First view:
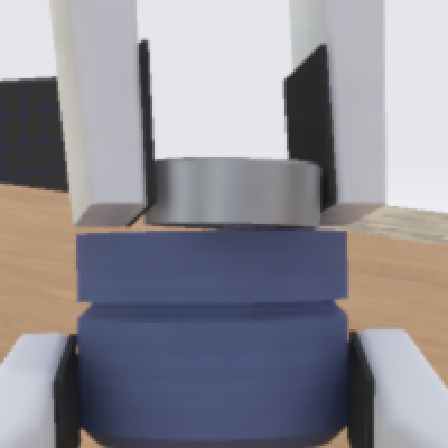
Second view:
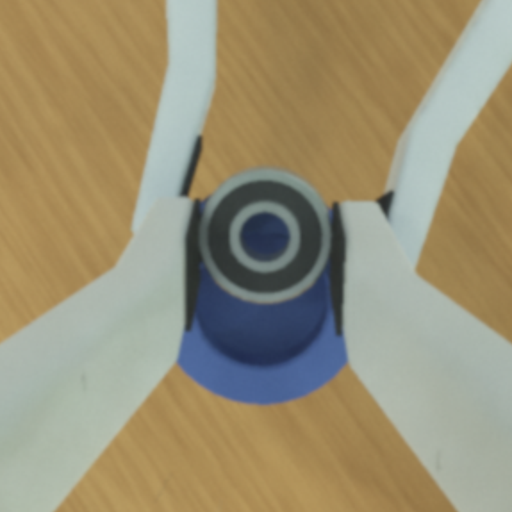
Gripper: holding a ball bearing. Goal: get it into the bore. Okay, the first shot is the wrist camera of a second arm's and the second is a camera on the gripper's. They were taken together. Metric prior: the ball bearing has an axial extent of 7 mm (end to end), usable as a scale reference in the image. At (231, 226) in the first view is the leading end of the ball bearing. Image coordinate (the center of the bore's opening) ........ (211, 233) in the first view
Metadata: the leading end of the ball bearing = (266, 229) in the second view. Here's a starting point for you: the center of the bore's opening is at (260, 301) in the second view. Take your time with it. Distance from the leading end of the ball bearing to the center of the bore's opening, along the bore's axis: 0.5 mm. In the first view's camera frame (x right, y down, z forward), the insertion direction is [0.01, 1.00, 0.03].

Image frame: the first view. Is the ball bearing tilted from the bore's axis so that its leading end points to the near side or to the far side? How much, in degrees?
Near side, 1°
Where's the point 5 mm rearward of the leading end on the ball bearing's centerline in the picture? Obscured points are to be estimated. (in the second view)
(265, 235)
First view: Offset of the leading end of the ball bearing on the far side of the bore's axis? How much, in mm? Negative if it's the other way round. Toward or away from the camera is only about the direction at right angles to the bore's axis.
-10.5
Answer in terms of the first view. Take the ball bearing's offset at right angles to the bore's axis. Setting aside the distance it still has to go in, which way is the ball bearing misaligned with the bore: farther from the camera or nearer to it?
Nearer
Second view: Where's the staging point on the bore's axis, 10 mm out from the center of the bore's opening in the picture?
(260, 317)
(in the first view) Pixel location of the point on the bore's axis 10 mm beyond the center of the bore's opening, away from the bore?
(210, 147)
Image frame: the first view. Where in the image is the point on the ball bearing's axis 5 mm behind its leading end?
(232, 180)
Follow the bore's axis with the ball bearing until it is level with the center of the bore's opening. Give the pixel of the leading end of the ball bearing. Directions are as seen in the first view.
(231, 230)
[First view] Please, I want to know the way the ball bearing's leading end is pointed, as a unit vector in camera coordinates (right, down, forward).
[-0.02, 1.00, 0.02]
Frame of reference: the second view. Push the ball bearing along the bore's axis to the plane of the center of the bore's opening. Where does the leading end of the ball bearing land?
(266, 229)
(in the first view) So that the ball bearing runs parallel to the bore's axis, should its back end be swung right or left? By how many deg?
Left, 2°
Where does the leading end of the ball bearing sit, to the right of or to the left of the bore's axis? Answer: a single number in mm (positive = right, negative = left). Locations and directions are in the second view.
0.8
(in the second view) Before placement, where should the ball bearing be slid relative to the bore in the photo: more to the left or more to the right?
It should be slid more to the left.
